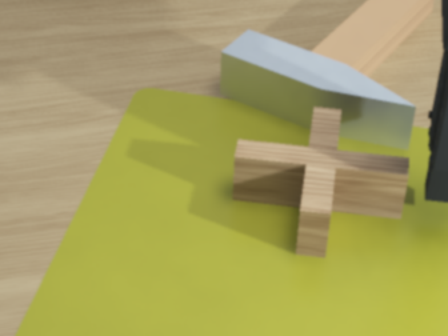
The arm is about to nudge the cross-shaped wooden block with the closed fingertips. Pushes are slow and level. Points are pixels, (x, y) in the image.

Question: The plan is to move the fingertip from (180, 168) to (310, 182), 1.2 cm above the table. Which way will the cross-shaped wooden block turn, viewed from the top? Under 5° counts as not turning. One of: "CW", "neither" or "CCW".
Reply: neither
